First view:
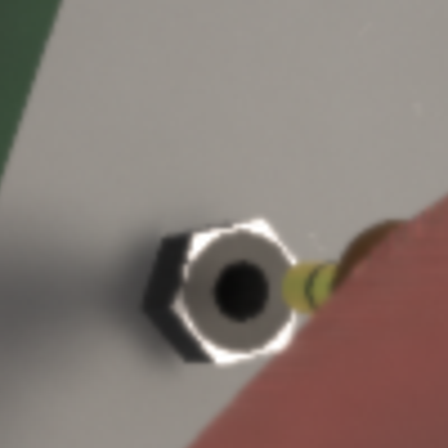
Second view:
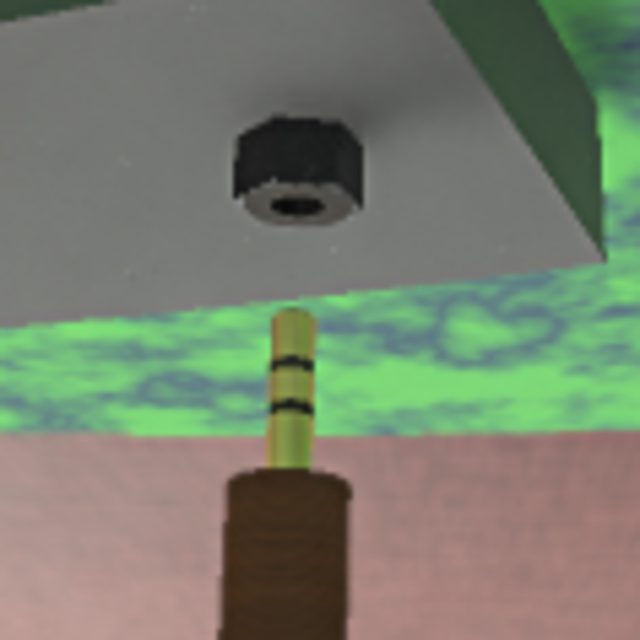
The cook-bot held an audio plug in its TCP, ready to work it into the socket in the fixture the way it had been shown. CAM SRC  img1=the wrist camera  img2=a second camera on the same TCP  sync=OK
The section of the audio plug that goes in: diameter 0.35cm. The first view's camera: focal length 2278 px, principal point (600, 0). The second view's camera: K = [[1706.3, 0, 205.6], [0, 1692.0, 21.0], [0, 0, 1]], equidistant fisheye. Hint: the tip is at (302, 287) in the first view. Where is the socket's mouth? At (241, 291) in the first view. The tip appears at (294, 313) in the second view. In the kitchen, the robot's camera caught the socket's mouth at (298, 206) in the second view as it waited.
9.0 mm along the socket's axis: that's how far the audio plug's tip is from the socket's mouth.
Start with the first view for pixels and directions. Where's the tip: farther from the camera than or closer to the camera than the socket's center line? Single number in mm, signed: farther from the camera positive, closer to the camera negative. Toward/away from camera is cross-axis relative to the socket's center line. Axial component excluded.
+0.2
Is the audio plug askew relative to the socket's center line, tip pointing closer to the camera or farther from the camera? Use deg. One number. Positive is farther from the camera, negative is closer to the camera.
+2
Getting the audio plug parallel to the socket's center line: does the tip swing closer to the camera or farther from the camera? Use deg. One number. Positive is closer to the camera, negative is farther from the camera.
+2
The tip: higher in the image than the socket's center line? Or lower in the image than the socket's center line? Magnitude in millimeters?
higher, 0.2 mm
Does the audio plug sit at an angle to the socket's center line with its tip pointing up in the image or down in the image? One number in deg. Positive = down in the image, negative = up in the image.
-2
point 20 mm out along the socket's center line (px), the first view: (380, 289)
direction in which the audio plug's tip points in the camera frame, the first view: [-0.53, 0.07, 0.84]
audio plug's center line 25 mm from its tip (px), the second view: (283, 628)
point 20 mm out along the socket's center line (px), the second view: (288, 449)
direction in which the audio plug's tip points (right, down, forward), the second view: [0.05, -0.85, 0.53]
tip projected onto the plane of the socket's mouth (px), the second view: (297, 207)
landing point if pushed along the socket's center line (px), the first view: (243, 288)
